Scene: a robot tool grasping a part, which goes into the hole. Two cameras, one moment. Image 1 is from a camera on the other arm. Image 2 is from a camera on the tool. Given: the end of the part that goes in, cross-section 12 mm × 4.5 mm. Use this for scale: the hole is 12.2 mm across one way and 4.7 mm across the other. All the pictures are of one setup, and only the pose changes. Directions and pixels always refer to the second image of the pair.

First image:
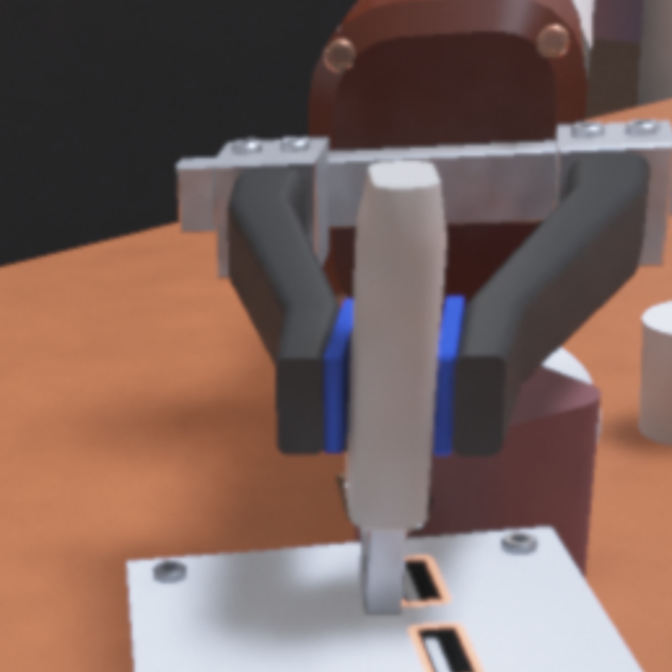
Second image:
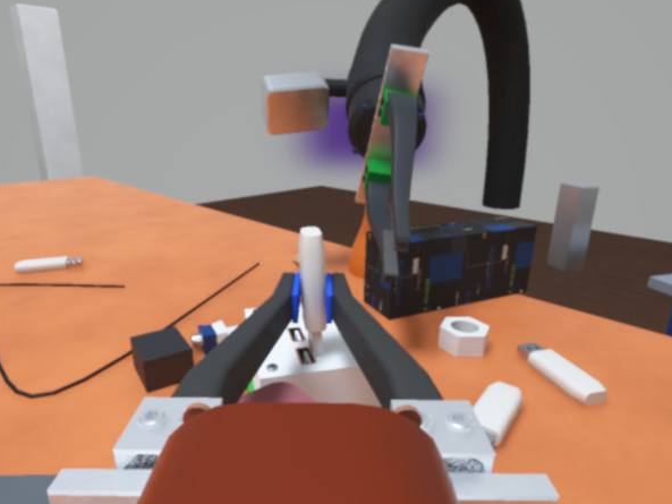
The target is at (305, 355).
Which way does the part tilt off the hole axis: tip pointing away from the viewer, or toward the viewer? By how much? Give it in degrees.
Away, 1°
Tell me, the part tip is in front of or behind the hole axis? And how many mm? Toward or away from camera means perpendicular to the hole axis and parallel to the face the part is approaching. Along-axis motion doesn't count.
Behind, 5 mm
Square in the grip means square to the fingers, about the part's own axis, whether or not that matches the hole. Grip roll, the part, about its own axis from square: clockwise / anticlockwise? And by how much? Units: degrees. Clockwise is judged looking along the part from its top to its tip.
Anticlockwise, 9°
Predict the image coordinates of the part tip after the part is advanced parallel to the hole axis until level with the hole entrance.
(315, 349)
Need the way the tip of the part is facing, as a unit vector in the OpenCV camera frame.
[0.03, 0.95, 0.32]

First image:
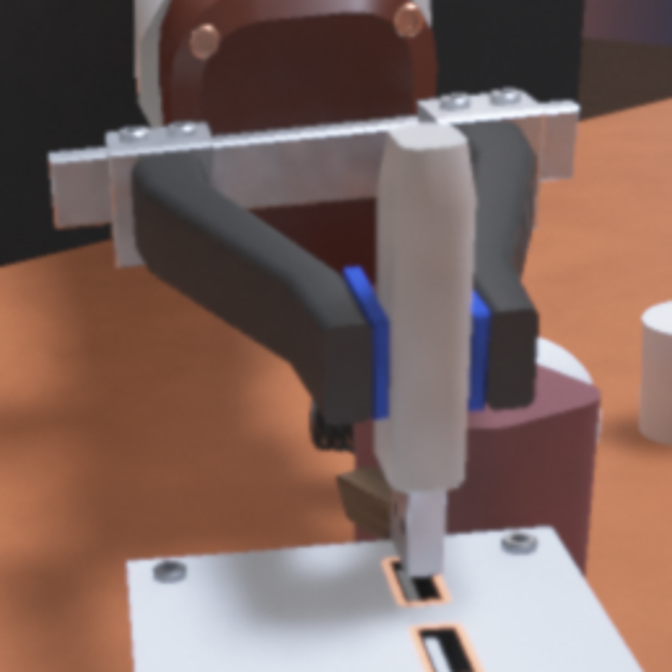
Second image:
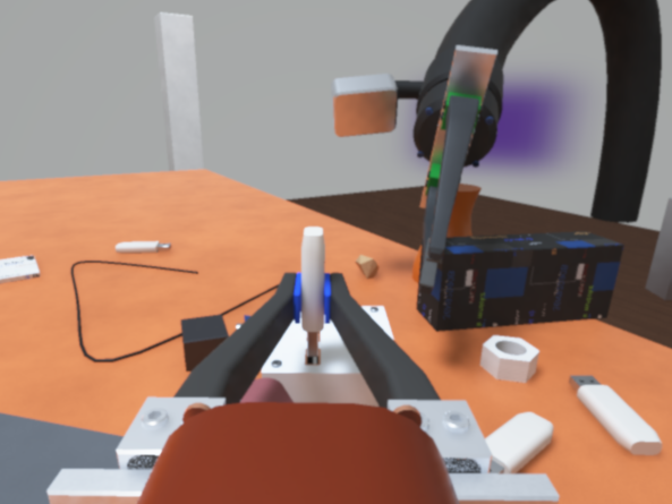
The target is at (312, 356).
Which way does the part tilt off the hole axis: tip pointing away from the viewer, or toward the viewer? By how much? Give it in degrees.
0°
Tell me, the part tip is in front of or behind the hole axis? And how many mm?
0 mm
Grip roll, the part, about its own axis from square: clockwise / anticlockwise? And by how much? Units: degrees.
0°
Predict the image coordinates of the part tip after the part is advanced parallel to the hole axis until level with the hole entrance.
(312, 356)
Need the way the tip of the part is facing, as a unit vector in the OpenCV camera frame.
[-0.01, 0.95, 0.32]

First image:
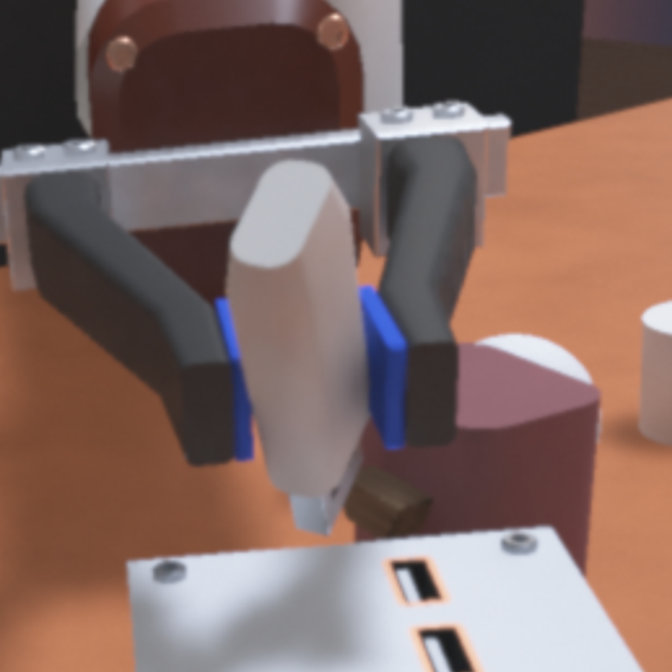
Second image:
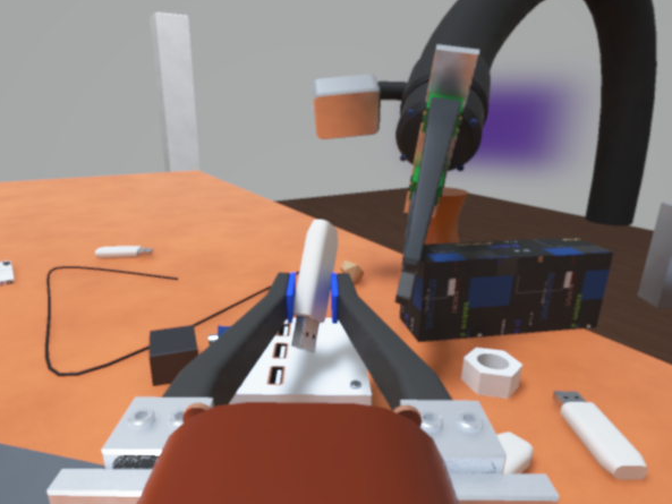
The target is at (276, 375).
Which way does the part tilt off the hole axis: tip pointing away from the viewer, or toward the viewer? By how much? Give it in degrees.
Toward, 33°
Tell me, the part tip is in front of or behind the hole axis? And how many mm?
In front, 2 mm
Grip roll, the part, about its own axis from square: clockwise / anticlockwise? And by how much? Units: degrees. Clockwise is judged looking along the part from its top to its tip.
Clockwise, 28°
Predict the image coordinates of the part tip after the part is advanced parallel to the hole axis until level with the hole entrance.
(303, 377)
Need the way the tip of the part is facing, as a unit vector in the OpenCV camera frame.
[-0.17, 0.95, -0.26]

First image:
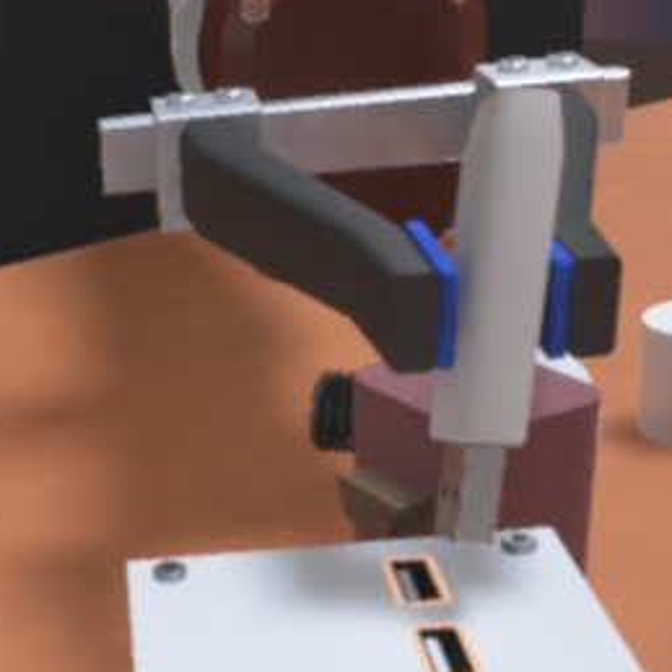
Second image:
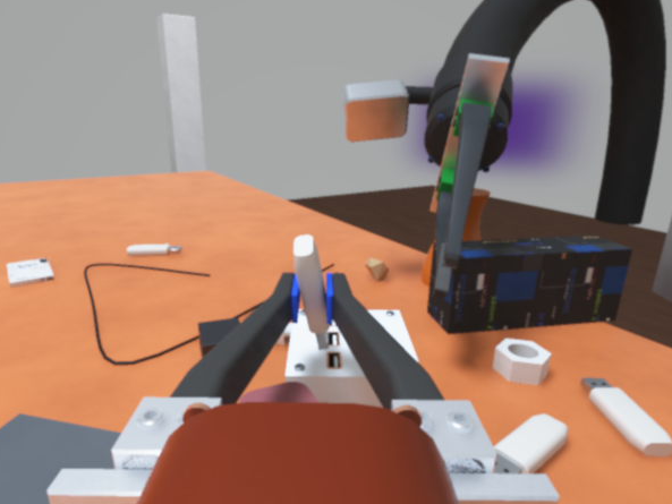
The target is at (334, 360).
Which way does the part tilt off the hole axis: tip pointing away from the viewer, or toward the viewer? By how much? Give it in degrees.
Away, 19°
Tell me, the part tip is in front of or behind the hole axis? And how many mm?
Behind, 5 mm
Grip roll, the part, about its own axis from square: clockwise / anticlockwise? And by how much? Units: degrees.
Anticlockwise, 1°
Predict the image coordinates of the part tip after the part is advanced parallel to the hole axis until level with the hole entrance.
(323, 354)
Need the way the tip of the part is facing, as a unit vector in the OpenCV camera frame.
[0.15, 0.78, 0.60]

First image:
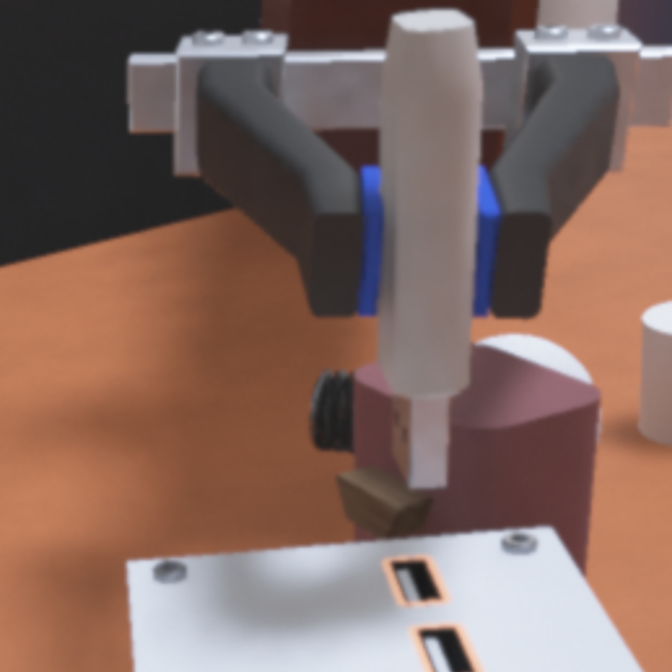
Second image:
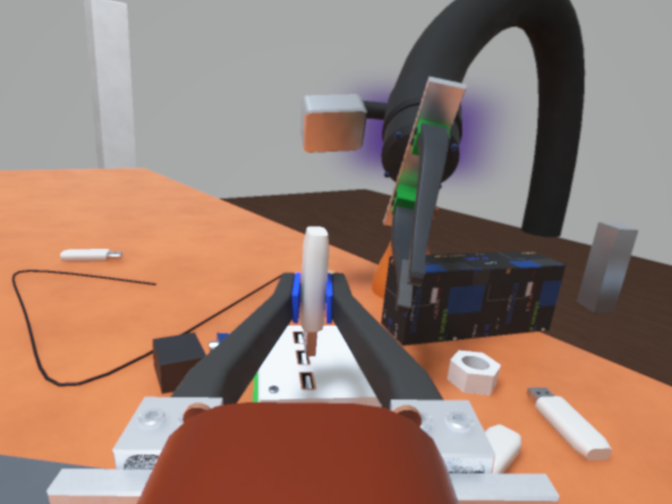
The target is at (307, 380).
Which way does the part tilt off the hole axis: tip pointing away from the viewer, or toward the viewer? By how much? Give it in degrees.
0°
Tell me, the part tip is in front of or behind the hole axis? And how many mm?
0 mm
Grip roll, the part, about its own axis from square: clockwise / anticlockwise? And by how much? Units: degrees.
Anticlockwise, 8°
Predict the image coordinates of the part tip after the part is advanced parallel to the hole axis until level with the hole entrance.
(307, 380)
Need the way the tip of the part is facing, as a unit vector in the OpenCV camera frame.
[-0.07, 0.95, 0.31]
